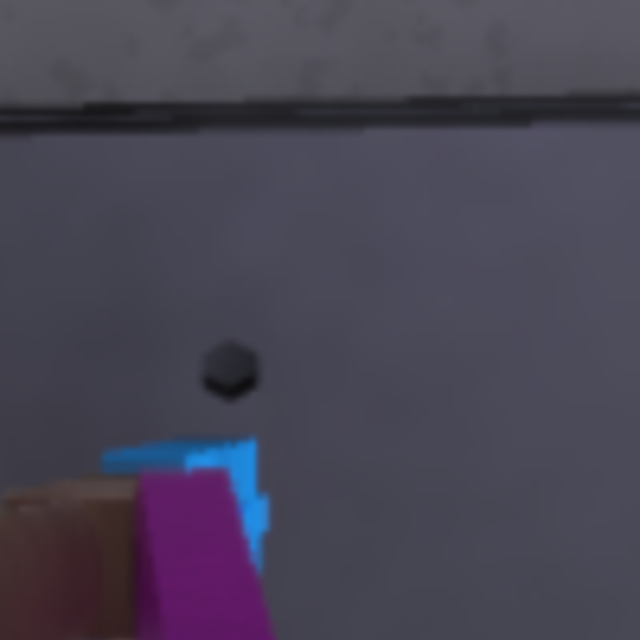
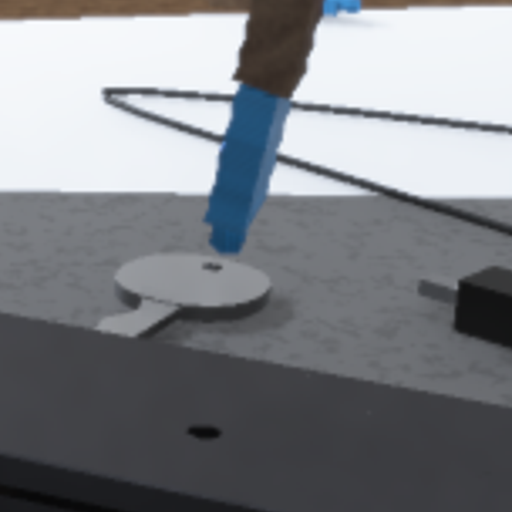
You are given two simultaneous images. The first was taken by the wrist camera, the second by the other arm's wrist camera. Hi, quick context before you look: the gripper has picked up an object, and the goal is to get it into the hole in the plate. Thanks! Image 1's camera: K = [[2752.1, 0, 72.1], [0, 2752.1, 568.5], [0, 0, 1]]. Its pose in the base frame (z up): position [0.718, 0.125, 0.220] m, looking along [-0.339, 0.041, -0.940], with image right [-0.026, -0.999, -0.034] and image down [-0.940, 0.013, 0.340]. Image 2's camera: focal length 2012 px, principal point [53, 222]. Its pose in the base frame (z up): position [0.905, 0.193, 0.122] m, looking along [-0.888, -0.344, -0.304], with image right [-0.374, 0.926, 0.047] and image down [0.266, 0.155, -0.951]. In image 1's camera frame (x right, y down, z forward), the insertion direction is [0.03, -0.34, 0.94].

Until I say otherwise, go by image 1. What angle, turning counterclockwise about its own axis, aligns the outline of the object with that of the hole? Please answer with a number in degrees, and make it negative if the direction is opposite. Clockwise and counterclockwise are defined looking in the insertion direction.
-2
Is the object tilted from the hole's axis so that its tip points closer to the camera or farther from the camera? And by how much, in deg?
Farther, 16°
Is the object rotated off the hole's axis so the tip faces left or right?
Right
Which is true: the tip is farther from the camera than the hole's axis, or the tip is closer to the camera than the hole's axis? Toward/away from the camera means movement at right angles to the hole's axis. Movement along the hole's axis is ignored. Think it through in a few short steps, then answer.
Image 1: tip at [234, 513], hole at [230, 371]
Image 2: tip at [226, 245], hole at [204, 432]
Let g be the gap along the axis, d the offset away from image 1's camera, and s the offset to the right in image 1
s ≈ -0.4 mm
In image 1 it looks 9.9 mm out along the axis: 0.27 g + 0.96 d = 9.9
In image 2 it looks 25.3 mm out along the axis: 0.92 g + 0.39 d + 0.09 s = 25.3
Solving: g = 26.3 mm, d = 2.9 mm
Answer: Farther
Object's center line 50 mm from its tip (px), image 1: [44, 578]
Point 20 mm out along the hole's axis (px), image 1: [236, 447]
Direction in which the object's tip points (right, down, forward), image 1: [0.26, -0.09, 0.96]
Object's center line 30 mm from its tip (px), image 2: [274, 57]
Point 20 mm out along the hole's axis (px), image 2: [214, 295]
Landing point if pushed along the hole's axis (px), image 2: [212, 425]
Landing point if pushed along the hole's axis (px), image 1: [227, 406]
